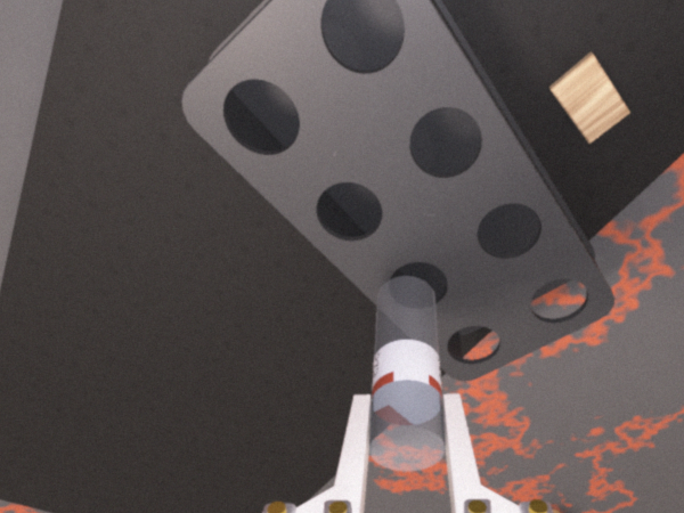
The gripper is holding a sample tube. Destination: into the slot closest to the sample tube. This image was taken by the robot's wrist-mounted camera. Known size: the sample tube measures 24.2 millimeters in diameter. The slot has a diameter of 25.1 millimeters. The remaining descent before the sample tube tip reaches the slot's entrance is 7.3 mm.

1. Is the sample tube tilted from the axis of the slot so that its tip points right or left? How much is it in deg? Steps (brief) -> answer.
Tip at (406, 297)
50 mm back along its center line: (406, 387)
If it were straight, that would be at (406, 387)
The difference has a component of 0.0 px right
At about 2.84 px/mm, that's 0.0 / 2.84 = 0.0 mm
Its back end leans asin(0.0 / 50) = 0° that way
=> 0°
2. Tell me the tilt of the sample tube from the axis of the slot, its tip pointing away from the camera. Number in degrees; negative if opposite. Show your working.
If it were straight, the sample tube would be seen about 39° from end-on
It's seen about 39° from end-on
Its back end leans 39 - 39 = 0°
=> 0
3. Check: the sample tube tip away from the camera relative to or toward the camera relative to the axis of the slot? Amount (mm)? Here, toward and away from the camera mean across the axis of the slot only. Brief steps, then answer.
Tip at (406, 297), slot at (418, 286)
Gap along the axis ≈ 7.3 mm
Pushed straight in, it lands at (406, 287)
Its miss has a component of 0.5 px away from the camera
Scale that way ≈ 1.86 px/mm
Offset = 0.5 / 1.86 = 0.3 mm
=> 0.3 mm away
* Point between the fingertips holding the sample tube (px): (407, 407)
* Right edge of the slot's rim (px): (447, 285)
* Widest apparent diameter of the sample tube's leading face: 52 px
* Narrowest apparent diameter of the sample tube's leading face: 40 px
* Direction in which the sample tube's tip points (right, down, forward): [-0.01, -0.70, 0.72]
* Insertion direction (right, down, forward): [-0.01, -0.70, 0.72]
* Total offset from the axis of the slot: 5.2 mm
